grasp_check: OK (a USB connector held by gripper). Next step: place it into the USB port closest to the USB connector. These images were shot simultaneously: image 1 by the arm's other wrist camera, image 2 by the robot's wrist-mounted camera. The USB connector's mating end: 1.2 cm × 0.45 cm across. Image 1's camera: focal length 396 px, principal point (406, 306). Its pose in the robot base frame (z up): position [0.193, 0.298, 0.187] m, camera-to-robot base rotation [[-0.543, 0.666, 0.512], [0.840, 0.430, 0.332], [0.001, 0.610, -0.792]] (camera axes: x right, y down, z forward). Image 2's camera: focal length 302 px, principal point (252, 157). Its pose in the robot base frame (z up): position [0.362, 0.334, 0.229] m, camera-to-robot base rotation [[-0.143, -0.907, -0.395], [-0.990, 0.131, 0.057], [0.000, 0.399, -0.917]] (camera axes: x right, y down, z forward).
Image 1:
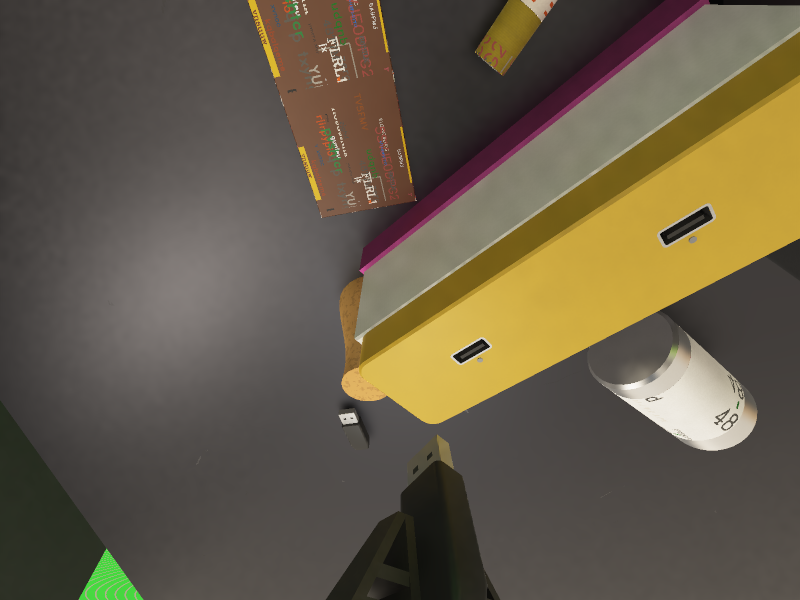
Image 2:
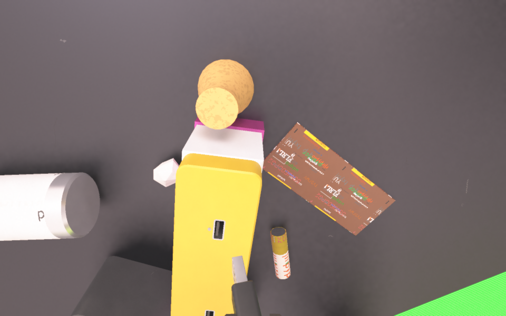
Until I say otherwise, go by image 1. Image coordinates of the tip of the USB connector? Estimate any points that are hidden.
(427, 453)
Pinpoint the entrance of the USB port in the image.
(471, 351)
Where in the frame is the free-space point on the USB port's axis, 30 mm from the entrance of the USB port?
(485, 426)
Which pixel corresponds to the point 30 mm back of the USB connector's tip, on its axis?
(439, 553)
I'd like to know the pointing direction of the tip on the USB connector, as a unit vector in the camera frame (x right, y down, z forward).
[-0.02, -0.29, 0.96]
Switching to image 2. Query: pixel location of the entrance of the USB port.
(218, 229)
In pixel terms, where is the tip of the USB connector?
(237, 263)
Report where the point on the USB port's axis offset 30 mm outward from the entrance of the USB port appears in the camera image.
(212, 269)
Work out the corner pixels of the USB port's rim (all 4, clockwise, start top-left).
(215, 220), (224, 221), (222, 239), (213, 238)
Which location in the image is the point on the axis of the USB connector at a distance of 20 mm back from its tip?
(246, 309)
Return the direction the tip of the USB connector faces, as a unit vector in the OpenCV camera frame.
[-0.22, -0.63, 0.74]
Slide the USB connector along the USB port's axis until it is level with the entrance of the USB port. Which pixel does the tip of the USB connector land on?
(240, 213)
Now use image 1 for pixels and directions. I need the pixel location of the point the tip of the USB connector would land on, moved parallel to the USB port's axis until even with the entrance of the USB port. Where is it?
(422, 351)
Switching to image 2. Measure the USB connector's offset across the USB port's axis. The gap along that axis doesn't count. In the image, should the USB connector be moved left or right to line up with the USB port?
Left
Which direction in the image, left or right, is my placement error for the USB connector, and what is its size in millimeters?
Right, 10.8 mm
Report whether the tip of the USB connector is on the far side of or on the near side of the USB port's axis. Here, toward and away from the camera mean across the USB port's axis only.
near side
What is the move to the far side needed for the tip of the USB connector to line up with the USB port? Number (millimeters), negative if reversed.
12.5
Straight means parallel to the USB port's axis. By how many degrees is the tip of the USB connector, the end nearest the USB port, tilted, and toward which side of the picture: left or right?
15° to the left
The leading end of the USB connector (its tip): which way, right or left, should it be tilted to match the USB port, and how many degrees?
Right, 15°
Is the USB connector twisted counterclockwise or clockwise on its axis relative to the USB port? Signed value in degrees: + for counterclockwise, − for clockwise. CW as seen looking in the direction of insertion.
8
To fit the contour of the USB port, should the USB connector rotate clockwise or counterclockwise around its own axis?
clockwise
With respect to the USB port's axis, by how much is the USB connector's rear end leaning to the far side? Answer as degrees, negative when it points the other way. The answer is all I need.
15
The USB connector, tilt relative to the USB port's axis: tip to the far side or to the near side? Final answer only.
near side
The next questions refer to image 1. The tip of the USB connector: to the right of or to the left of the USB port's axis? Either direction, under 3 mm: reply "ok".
left
